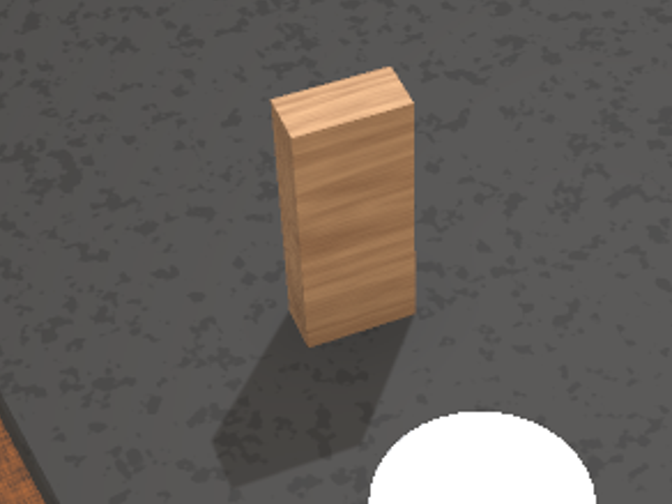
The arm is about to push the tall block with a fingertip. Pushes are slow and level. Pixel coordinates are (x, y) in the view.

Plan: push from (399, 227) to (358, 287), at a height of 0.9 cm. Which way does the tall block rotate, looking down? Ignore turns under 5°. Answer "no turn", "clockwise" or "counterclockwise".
clockwise
